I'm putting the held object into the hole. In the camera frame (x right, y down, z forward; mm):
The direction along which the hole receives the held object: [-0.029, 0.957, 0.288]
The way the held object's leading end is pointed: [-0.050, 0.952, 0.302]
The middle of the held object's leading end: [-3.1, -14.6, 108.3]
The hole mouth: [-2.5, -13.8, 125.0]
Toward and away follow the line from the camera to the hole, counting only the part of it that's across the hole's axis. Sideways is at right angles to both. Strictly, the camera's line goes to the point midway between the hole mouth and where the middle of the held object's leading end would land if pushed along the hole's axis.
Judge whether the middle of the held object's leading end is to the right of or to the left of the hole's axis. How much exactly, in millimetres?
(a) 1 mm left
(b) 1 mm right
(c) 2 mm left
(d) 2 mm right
a
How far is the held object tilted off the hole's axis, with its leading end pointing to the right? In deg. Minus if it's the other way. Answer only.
-1
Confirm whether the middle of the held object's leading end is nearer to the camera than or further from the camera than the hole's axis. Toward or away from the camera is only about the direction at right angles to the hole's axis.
nearer
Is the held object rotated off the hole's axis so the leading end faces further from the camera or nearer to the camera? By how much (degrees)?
1 degree further
